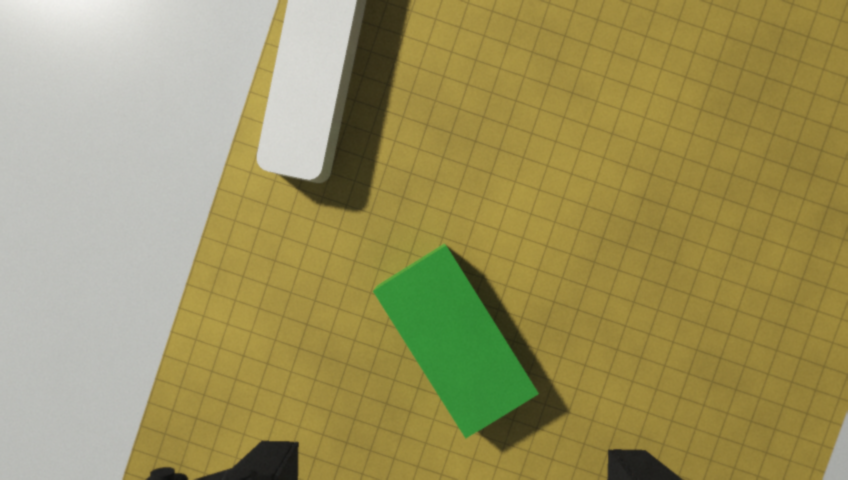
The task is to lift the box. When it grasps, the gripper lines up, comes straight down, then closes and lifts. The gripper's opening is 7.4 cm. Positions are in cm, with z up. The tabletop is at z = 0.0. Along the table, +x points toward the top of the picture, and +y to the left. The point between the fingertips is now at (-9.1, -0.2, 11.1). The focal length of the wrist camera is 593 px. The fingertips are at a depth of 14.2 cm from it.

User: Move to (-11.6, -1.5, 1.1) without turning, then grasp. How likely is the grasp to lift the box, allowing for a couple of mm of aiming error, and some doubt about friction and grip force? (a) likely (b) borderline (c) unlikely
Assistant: c

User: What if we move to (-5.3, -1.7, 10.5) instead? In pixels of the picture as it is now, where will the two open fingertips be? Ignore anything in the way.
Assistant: (365, 307) and (664, 314)

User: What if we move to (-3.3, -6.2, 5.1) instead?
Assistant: (515, 224) and (735, 229)

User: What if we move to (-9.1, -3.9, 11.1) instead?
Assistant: (453, 467) and (762, 475)
